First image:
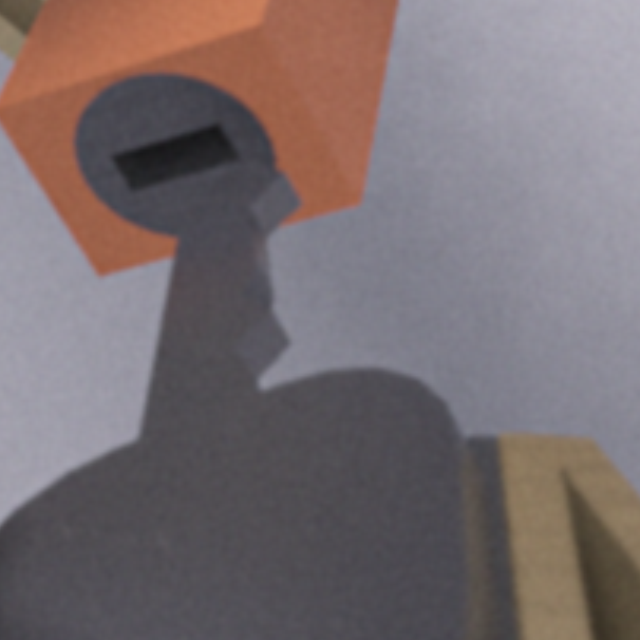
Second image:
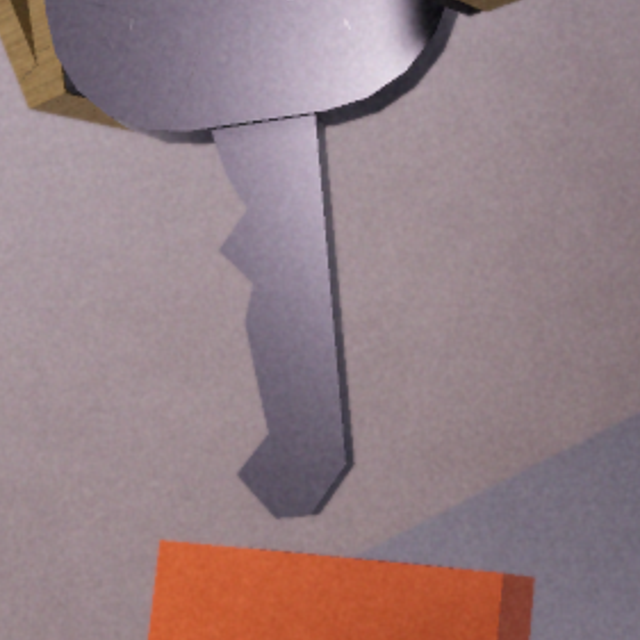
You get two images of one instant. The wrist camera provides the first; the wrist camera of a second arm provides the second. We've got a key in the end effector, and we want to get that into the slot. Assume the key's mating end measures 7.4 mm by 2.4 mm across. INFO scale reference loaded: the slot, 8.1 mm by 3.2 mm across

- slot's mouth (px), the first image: [175, 157]
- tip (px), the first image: [247, 183]
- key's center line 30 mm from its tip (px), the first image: [203, 512]
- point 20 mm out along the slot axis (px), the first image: [97, 387]
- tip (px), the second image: [297, 516]
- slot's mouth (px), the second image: [359, 559]
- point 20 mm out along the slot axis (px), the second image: [392, 239]
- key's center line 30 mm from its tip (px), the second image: [258, 51]
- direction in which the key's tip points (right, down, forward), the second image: [0.09, 0.99, -0.05]
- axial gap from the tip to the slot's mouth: 2.3 mm
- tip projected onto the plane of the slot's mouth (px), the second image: [294, 553]
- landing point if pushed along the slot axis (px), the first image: [253, 160]

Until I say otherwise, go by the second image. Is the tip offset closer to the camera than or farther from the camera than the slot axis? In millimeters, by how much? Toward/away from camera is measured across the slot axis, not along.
farther, 3.2 mm

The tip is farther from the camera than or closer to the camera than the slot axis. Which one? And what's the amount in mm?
farther, 3.2 mm

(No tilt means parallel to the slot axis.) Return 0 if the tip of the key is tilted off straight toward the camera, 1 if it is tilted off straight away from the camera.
1

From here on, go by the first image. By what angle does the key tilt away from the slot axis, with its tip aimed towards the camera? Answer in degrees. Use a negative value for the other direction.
-11

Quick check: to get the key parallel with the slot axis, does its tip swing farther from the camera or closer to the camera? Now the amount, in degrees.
closer, 11 deg
